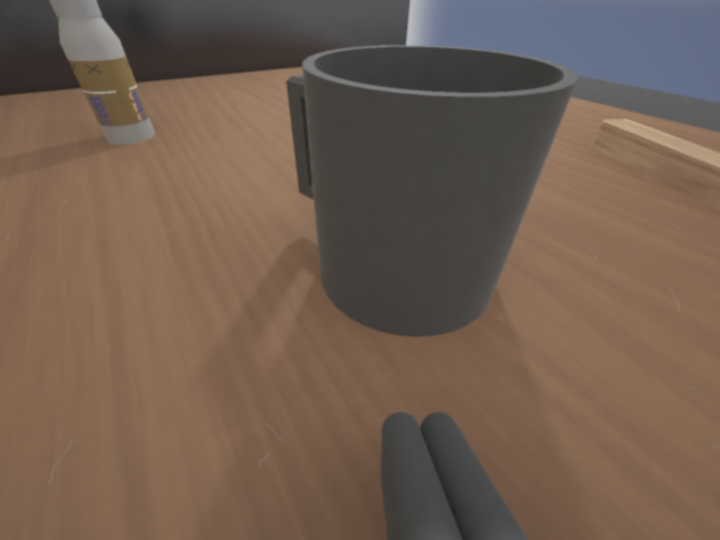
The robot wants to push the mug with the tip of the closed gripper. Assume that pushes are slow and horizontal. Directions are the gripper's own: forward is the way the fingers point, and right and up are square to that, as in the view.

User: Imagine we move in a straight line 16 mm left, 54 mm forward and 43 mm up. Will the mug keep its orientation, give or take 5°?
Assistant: No.

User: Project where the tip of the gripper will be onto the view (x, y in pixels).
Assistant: [358, 280]

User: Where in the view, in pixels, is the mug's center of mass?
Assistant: [403, 198]

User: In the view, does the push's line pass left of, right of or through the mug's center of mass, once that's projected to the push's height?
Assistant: Left of it

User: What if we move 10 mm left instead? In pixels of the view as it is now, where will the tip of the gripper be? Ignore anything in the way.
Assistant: [382, 452]

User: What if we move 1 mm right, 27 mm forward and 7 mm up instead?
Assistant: [406, 388]
